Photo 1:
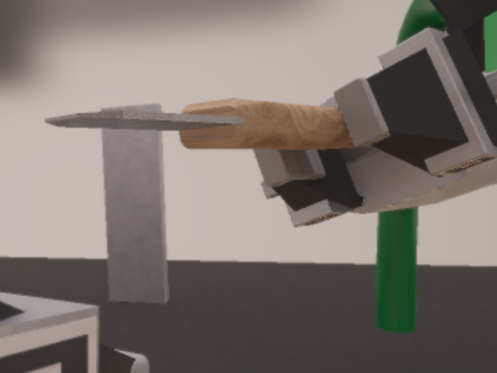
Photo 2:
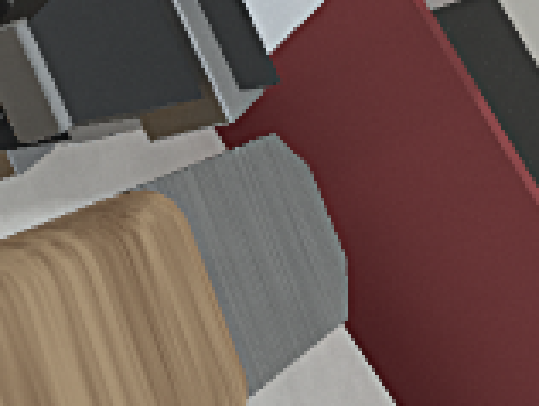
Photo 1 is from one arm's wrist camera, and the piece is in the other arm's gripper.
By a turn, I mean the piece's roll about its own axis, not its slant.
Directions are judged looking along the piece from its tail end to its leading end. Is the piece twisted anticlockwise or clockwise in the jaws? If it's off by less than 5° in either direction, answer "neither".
anticlockwise
